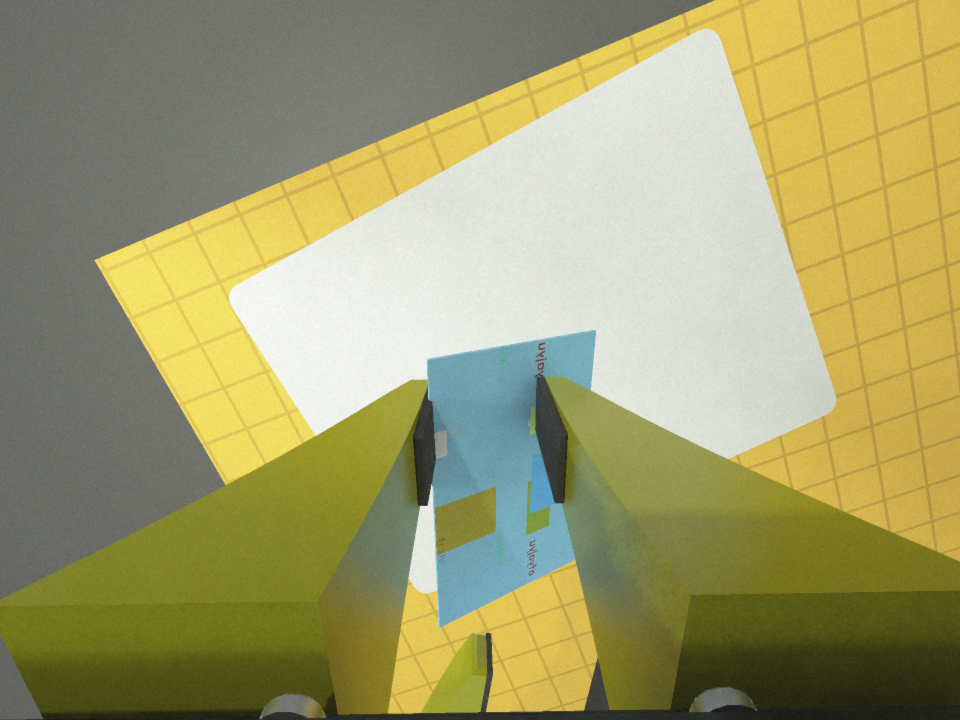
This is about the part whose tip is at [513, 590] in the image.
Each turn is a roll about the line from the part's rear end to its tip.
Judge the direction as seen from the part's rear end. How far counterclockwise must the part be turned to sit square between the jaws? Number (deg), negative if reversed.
-29.6
